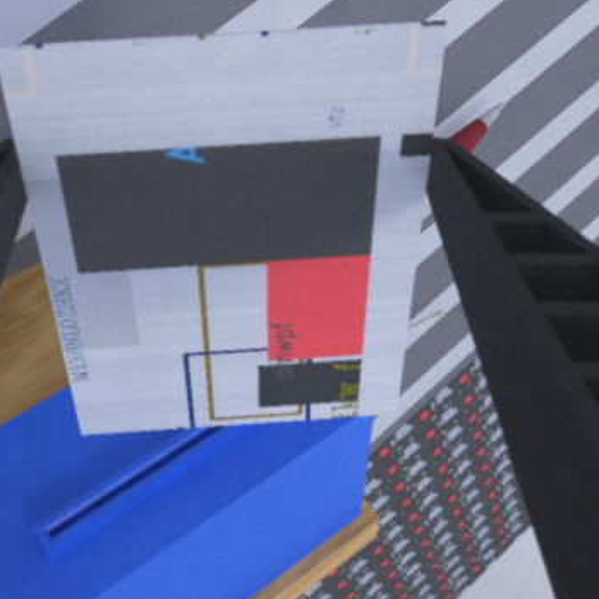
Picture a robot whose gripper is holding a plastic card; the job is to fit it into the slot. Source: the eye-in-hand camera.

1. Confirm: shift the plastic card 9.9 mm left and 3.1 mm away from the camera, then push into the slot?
No. Twist the plastic card 31.7 degrees counterclockwise, as seen from its rear end. Then make that move, and guide it straight in.
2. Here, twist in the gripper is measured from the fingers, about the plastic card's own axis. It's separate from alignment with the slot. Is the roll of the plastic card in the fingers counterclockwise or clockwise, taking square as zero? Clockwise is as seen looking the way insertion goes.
counterclockwise
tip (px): [239, 422]
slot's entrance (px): [184, 445]
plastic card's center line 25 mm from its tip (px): [235, 336]
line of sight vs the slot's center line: 29.8 degrees
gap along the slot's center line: 11.7 mm
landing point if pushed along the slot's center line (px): [239, 458]
